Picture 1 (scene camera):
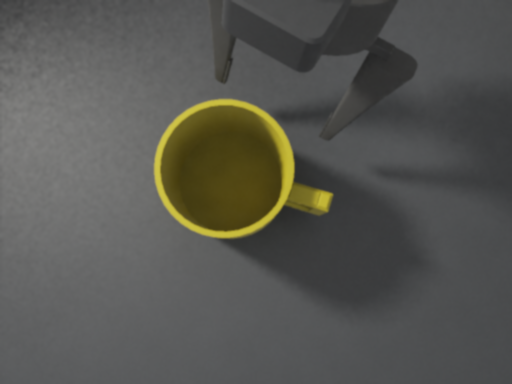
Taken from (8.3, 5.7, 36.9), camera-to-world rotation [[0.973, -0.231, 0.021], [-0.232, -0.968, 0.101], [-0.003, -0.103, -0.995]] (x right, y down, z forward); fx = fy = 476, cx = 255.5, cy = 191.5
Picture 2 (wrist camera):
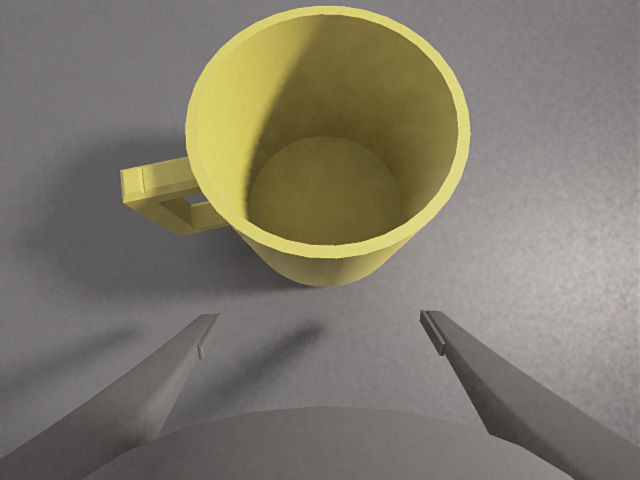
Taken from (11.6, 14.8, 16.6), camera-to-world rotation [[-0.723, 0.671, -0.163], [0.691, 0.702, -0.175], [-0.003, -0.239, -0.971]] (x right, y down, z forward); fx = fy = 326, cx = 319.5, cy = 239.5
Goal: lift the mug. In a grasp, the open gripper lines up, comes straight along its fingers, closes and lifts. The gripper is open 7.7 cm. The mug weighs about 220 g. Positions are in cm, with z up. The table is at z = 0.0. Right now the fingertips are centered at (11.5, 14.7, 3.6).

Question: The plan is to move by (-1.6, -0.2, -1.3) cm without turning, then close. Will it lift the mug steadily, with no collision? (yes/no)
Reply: no

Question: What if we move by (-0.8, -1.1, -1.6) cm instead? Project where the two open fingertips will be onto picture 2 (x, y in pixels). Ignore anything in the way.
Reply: (231, 286) and (402, 284)

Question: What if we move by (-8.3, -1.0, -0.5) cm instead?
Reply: (353, 172) and (523, 170)

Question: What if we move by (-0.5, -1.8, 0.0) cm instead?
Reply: (203, 275) and (395, 273)

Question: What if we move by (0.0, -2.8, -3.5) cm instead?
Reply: (207, 278) and (359, 276)

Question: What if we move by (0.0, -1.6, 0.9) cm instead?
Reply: (187, 286) and (395, 283)

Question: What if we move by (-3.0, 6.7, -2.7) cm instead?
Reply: (386, 380) and (557, 378)
